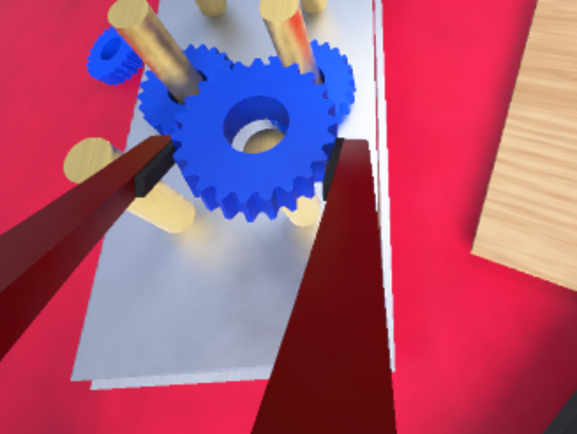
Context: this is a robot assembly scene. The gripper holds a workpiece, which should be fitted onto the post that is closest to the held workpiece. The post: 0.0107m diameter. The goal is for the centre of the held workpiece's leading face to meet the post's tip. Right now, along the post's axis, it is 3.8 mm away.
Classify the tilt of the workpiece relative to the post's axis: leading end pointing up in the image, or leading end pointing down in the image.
down

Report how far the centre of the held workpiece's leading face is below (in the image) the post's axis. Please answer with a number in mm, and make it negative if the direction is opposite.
+0.2

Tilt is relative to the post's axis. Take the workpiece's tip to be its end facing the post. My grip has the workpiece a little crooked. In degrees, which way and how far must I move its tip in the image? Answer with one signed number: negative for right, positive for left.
-5°

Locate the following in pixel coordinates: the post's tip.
(265, 150)

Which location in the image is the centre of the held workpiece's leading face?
(262, 146)

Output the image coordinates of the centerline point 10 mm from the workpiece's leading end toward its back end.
(256, 124)

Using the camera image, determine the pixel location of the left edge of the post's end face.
(242, 150)

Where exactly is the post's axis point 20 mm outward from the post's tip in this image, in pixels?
(244, 118)

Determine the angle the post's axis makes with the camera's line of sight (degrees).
23

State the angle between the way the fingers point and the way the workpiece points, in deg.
52

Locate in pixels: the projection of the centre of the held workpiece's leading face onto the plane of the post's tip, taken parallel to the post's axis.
(266, 151)
